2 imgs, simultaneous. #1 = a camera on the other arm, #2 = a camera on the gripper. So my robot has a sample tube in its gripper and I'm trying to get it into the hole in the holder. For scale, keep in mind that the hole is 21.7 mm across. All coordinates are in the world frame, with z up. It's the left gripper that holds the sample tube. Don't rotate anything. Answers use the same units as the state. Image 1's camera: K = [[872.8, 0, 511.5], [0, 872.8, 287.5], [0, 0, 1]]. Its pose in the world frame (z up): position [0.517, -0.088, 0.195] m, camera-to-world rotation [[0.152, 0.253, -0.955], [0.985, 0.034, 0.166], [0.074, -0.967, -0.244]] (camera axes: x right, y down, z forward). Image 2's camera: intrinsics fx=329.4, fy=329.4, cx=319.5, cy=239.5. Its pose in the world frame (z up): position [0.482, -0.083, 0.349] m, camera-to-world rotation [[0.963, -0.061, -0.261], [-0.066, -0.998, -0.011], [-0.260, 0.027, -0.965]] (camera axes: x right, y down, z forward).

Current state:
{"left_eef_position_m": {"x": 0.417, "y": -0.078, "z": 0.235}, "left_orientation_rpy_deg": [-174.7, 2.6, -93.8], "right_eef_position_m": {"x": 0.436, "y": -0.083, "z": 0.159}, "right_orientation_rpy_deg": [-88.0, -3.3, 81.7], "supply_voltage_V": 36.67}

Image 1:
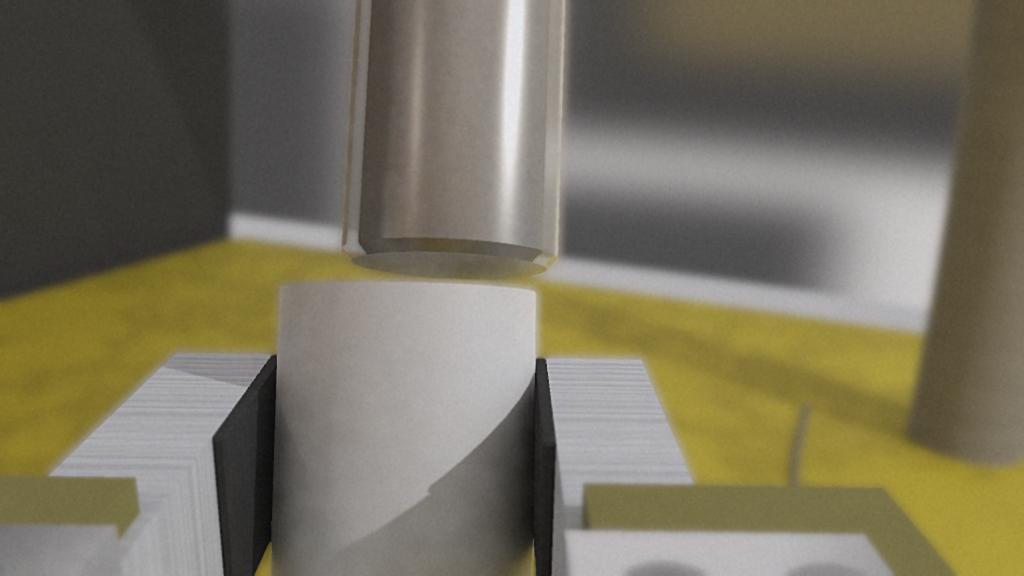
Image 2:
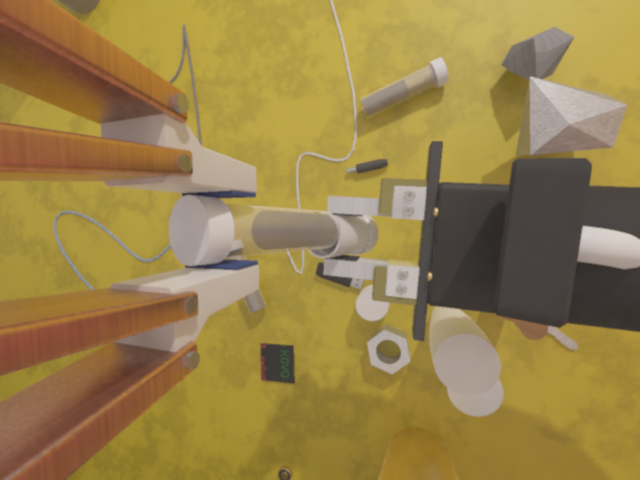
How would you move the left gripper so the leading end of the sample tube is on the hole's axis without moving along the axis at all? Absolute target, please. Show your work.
Now at {"x": 0.417, "y": -0.078, "z": 0.235}
Move by {"x": -0.004, "y": -0.003, "z": -0.001}
x: 0.417 - 0.004 = 0.413
y: -0.078 - 0.003 = -0.081
z: 0.235 - 0.001 = 0.234
Answer: {"x": 0.413, "y": -0.081, "z": 0.234}
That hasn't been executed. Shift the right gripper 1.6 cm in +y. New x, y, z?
{"x": 0.436, "y": -0.067, "z": 0.159}
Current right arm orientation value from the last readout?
[-88.0, -3.3, 81.7]
